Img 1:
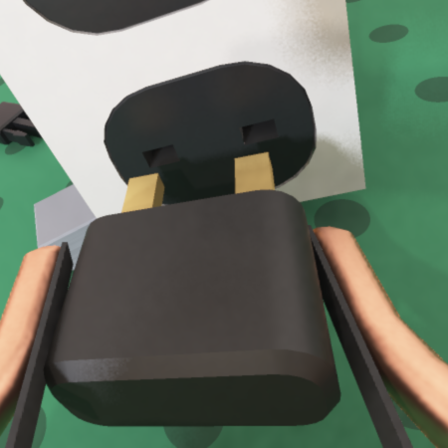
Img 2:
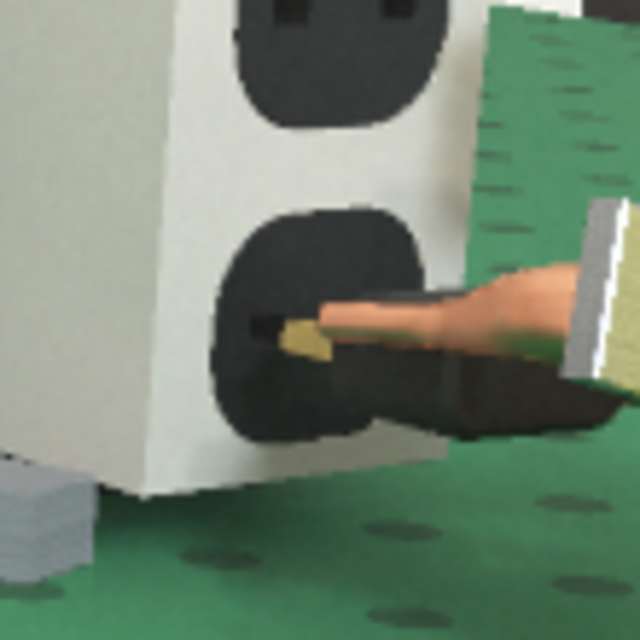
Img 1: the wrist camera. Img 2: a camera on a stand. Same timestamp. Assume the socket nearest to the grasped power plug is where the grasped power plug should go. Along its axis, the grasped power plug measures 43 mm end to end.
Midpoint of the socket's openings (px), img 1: [208, 144]
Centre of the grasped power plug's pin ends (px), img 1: [198, 171]
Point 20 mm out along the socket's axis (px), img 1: [211, 213]
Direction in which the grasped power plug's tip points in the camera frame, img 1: [0.12, -0.63, 0.77]
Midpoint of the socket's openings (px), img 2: [319, 326]
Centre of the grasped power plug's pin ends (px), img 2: [352, 330]
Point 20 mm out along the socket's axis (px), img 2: [409, 350]
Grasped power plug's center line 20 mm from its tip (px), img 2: [439, 351]
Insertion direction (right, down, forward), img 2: [-0.64, -0.31, 0.71]
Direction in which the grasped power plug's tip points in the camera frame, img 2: [-0.60, -0.30, 0.75]
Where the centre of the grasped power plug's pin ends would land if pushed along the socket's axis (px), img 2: [310, 319]
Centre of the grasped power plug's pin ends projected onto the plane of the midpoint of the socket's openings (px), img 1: [197, 142]
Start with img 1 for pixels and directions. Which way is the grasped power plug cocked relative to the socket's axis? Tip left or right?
Right
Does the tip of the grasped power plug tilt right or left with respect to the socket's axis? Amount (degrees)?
3° right
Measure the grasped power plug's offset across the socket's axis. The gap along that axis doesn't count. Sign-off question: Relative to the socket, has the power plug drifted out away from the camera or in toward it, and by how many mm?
In toward the camera, 0.7 mm
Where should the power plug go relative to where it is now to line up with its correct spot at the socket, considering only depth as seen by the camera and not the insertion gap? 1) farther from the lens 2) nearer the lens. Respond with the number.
1
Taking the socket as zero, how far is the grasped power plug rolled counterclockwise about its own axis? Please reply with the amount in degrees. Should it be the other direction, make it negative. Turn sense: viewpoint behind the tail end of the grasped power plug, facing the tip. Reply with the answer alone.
-1
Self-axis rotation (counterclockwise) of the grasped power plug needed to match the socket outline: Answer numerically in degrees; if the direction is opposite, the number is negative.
+1
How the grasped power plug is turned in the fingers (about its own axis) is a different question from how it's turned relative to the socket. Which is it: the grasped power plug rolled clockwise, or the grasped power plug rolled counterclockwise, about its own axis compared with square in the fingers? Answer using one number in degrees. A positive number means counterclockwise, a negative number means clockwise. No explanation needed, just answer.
+15
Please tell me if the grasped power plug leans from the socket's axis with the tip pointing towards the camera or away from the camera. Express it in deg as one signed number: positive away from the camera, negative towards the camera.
0
